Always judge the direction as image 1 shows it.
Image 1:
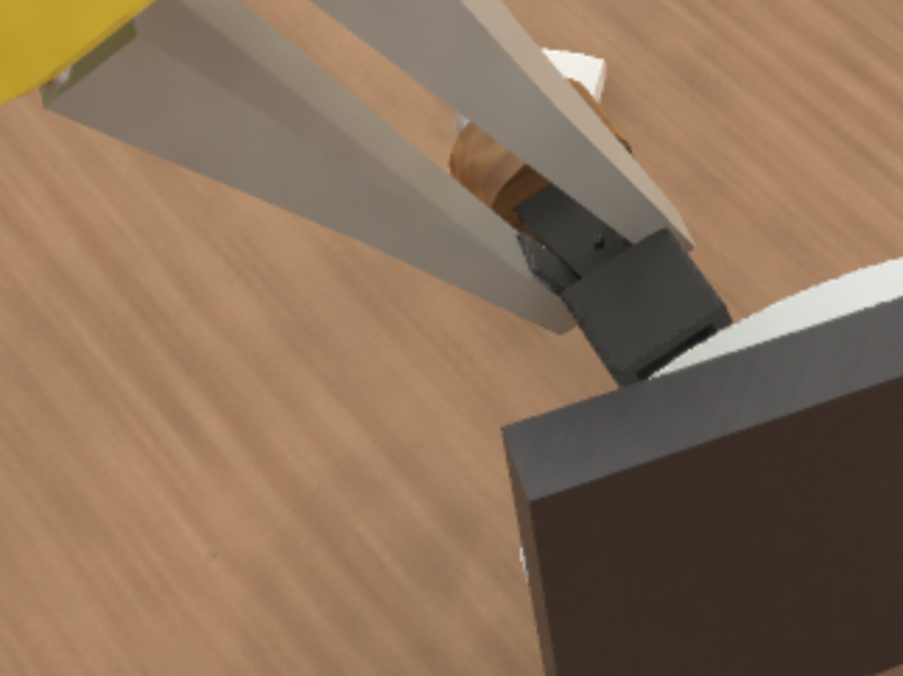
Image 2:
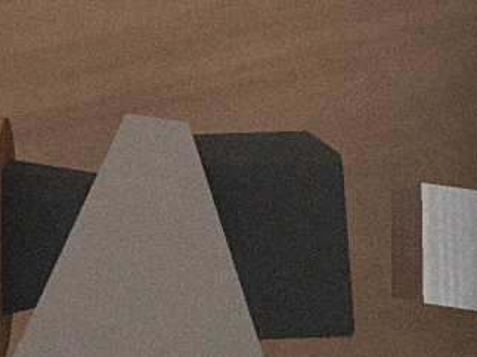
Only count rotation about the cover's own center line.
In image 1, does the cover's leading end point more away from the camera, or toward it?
Toward

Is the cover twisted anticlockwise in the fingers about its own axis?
No
